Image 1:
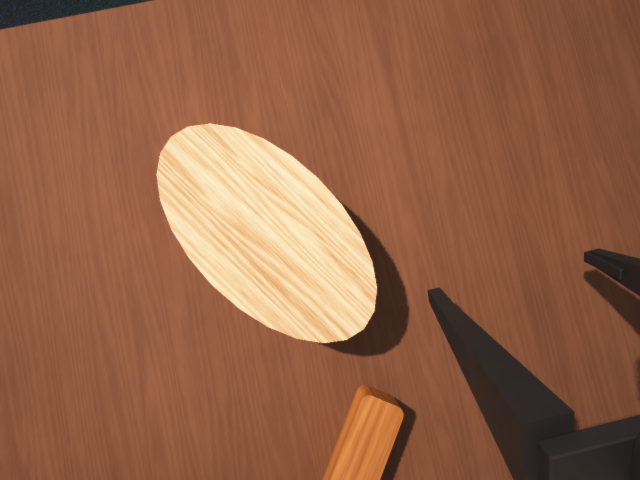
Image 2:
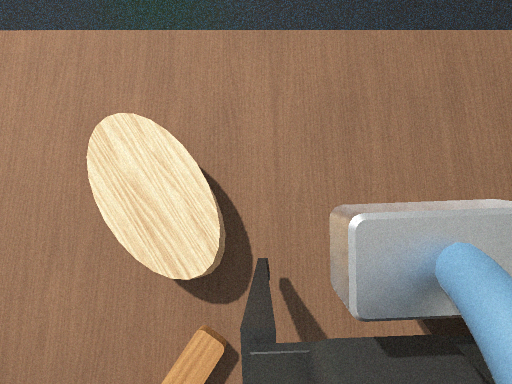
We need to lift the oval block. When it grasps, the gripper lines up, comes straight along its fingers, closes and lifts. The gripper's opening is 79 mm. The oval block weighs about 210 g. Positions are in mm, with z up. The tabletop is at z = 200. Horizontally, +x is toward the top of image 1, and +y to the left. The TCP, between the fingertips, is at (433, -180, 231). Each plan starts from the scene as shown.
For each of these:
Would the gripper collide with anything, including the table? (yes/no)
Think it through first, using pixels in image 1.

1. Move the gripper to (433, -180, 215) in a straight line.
Path of the gripper's tip: (512, 274) to (498, 273)
Height above the table: 31 mm to 15 mm
Nothing is in the way.
Answer: no

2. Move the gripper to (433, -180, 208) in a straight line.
Path of the gripper's tip: (512, 274) to (492, 273)
Height above the table: 31 mm to 8 mm
Nothing is in the way.
Answer: no
